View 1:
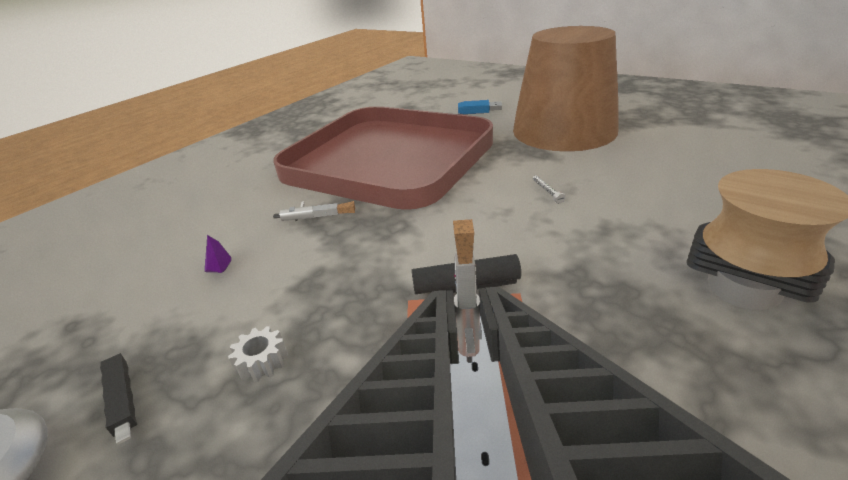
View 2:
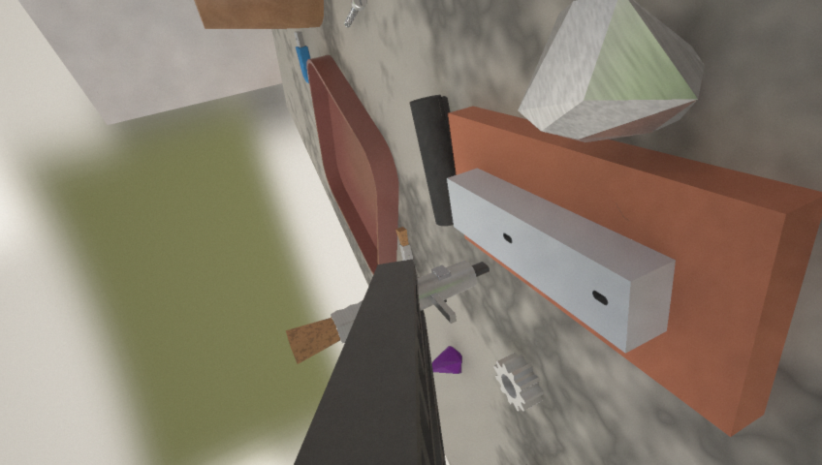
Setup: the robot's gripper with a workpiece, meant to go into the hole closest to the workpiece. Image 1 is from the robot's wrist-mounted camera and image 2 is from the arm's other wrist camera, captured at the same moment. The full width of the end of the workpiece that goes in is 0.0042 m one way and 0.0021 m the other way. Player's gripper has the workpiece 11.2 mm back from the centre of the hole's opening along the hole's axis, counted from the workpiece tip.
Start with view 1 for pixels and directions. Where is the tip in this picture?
[469, 358]

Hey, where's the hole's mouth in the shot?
[474, 366]

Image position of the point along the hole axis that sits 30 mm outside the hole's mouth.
[472, 306]

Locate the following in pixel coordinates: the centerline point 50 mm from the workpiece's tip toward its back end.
[463, 238]

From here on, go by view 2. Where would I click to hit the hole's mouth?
[507, 238]

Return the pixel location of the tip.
[485, 266]

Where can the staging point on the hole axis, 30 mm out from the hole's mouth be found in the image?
[413, 275]

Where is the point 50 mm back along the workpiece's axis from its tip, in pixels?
[307, 340]

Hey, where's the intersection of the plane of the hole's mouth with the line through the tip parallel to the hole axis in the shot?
[519, 252]

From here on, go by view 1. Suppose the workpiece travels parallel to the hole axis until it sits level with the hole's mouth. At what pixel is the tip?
[470, 379]

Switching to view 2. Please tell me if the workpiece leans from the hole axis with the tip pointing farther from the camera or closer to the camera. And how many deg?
0°

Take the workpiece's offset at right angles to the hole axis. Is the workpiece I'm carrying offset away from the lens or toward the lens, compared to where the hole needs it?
It's offset toward the lens.

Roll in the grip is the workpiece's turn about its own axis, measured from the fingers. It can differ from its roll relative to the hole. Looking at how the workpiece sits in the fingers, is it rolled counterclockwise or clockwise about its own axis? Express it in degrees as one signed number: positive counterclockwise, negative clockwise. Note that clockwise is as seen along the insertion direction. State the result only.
0
